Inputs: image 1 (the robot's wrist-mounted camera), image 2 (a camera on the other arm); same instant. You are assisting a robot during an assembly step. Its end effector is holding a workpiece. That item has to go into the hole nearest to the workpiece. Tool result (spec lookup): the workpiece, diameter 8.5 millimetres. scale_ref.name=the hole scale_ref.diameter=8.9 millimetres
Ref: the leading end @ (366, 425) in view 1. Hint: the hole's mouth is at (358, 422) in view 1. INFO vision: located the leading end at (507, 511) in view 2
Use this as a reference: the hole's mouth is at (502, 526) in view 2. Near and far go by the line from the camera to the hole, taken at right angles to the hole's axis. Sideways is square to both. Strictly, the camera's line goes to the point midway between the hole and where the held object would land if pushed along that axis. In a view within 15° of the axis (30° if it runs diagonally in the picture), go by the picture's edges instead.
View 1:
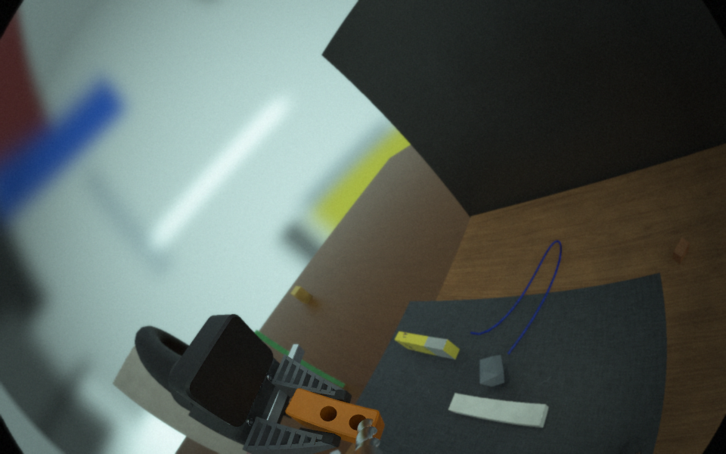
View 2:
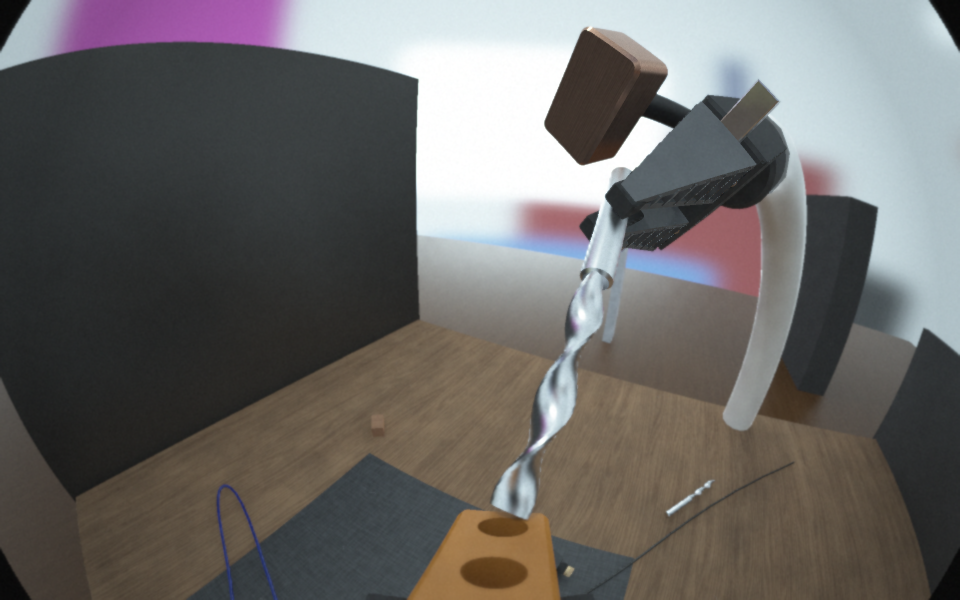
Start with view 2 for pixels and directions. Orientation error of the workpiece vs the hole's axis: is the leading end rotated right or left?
left
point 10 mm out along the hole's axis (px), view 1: (354, 417)
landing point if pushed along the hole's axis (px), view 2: (507, 517)

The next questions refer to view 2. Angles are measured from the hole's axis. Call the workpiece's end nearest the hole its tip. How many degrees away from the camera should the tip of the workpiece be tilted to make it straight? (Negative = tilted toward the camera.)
16°
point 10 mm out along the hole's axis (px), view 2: (505, 475)

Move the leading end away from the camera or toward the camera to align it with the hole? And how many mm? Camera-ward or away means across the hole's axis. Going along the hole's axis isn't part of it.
5 mm toward
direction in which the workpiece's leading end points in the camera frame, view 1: [0.00, 0.56, 0.83]
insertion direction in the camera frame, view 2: [-0.03, 0.97, -0.25]
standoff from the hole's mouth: 1 mm
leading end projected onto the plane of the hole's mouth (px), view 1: (367, 425)
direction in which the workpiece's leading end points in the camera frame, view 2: [-0.41, 0.80, -0.43]
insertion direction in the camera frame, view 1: [0.16, 0.84, 0.51]
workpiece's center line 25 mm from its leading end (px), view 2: (557, 395)

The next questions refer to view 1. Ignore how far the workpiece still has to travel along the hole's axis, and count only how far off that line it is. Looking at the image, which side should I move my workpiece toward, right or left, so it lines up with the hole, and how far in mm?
Left, 3 mm
